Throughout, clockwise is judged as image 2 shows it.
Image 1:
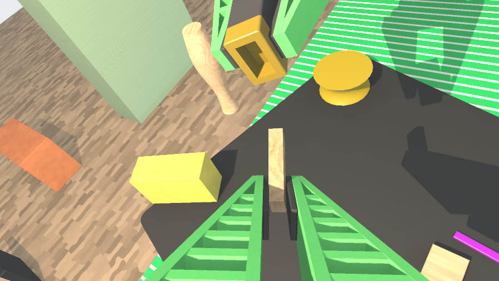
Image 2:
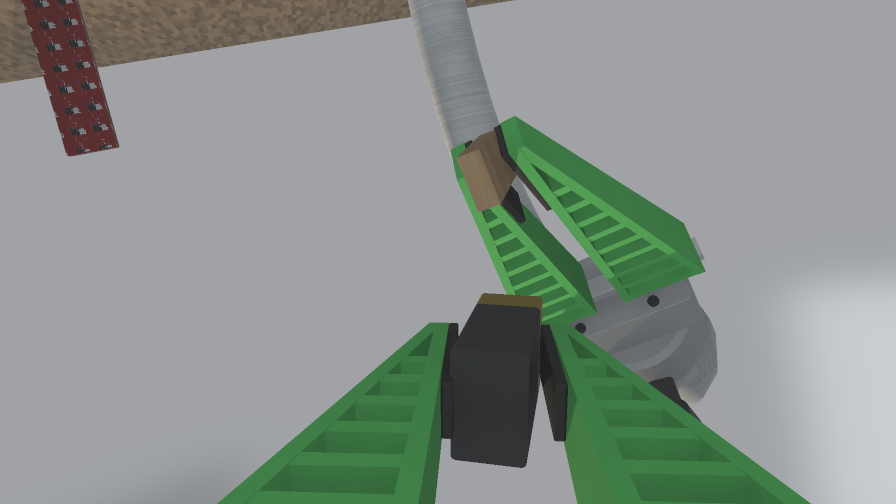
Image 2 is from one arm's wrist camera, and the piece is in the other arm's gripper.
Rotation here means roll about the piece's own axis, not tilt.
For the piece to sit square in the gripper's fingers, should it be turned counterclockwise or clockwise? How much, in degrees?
7 degrees counterclockwise

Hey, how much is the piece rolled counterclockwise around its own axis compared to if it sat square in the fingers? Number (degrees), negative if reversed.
-7

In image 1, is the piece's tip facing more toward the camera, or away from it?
Away
